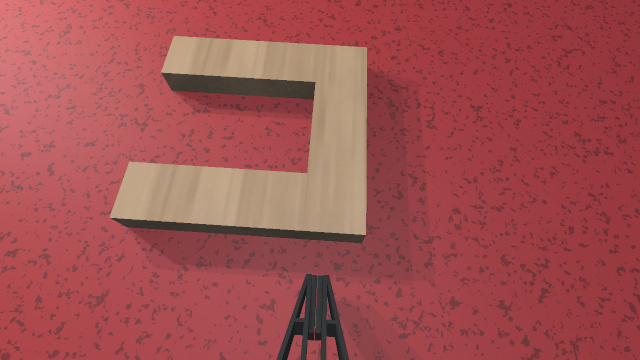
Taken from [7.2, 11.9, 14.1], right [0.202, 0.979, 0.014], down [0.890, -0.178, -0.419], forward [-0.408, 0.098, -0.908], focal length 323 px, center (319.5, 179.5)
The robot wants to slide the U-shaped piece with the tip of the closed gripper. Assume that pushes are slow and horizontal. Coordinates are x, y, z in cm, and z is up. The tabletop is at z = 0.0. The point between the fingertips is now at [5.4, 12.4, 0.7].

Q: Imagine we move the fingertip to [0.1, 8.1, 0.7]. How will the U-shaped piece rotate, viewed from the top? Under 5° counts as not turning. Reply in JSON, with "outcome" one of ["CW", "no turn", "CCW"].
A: {"outcome": "CW"}
